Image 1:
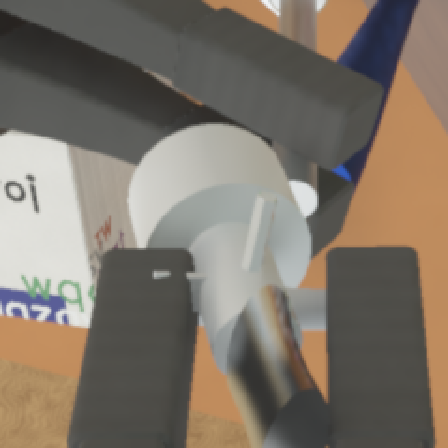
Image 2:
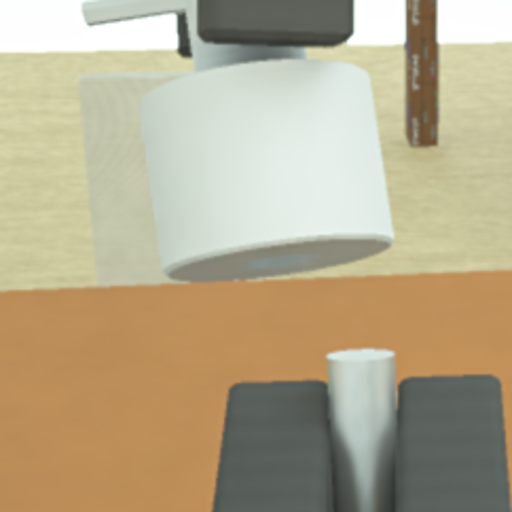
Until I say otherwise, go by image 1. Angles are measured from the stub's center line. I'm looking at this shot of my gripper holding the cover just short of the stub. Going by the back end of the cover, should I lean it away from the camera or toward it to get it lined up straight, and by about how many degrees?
Away from the camera, 5.1°
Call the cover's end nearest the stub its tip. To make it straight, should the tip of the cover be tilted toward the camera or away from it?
The tip should be tilted 5.1° toward the camera.
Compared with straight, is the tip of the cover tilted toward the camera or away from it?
The tip is tilted 5.1° away from the camera.
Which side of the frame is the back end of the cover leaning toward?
Right
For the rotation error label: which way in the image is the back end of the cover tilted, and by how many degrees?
Right, 13.4°
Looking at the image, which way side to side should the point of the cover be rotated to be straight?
Right
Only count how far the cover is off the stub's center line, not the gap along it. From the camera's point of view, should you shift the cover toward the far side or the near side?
The far side
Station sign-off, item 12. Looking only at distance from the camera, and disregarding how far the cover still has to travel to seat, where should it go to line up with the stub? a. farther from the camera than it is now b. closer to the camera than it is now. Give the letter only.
a
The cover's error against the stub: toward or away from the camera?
Toward
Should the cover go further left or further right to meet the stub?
right
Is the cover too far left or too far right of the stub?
left
